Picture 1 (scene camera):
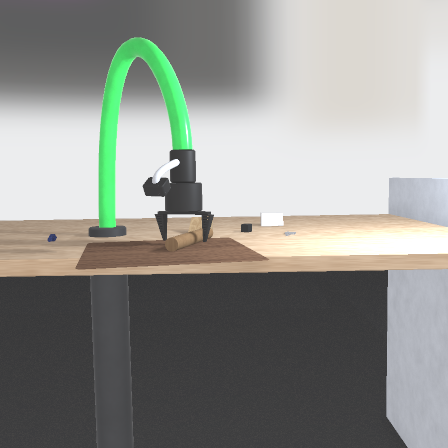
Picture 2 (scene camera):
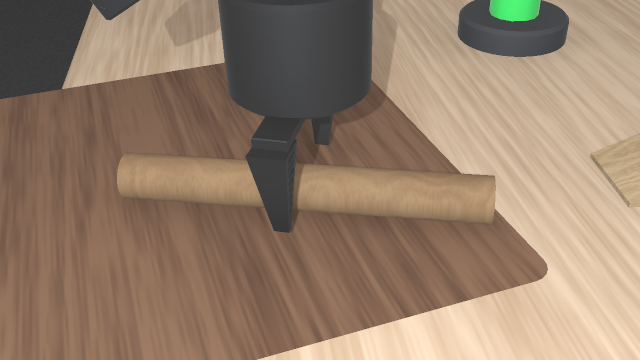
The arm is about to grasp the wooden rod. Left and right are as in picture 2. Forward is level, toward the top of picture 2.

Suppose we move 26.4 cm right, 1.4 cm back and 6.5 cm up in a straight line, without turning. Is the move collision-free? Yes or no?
Yes
